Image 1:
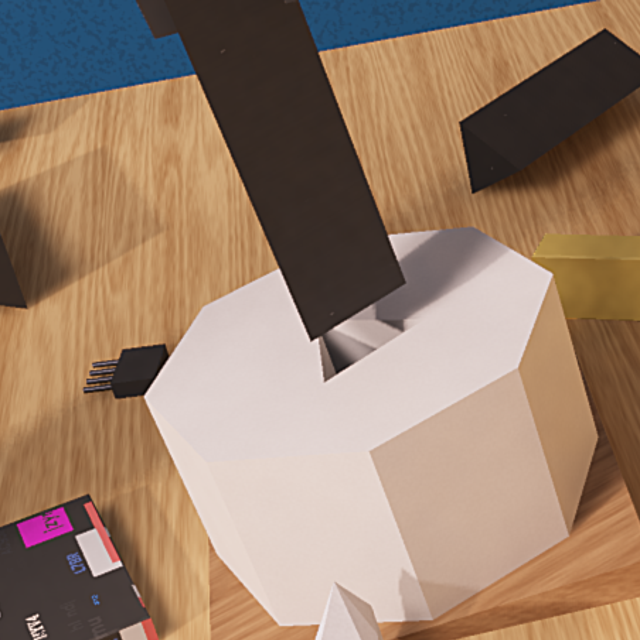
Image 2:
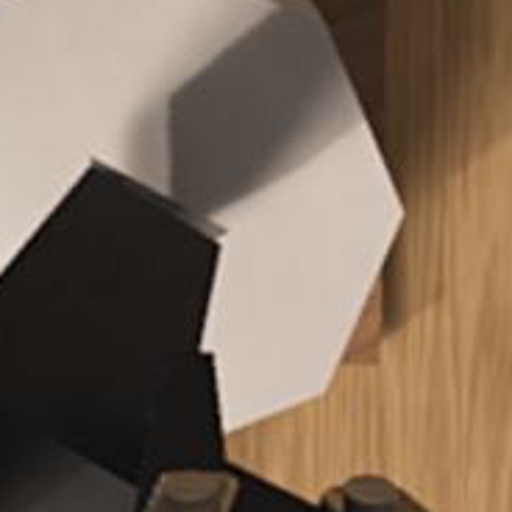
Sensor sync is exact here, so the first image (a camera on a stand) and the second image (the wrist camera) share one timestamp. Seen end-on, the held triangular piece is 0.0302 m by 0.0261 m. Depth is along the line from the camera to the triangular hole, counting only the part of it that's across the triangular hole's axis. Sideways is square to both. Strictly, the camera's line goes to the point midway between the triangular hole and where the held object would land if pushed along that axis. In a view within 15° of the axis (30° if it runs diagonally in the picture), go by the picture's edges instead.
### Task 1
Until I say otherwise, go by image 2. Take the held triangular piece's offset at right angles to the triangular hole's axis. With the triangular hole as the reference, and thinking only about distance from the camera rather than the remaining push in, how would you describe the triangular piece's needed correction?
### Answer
Further from the camera
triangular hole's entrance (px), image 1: (354, 340)
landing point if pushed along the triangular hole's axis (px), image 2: (139, 225)
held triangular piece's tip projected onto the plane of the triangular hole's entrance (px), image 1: (354, 337)
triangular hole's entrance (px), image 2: (139, 232)
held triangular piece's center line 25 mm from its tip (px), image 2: (113, 284)
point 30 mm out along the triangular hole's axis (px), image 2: (122, 283)
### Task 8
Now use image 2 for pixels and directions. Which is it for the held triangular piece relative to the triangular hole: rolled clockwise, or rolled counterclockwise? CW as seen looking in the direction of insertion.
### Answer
clockwise
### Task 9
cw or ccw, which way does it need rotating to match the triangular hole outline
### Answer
ccw
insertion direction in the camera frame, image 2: [-0.02, -0.19, 0.98]
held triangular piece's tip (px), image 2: (133, 241)
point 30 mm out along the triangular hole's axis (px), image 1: (318, 242)
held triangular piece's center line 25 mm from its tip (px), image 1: (308, 220)
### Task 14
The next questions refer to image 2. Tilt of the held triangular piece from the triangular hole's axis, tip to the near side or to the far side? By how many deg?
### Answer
0°
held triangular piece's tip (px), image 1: (341, 303)
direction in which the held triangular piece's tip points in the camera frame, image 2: [0.01, -0.18, 0.98]
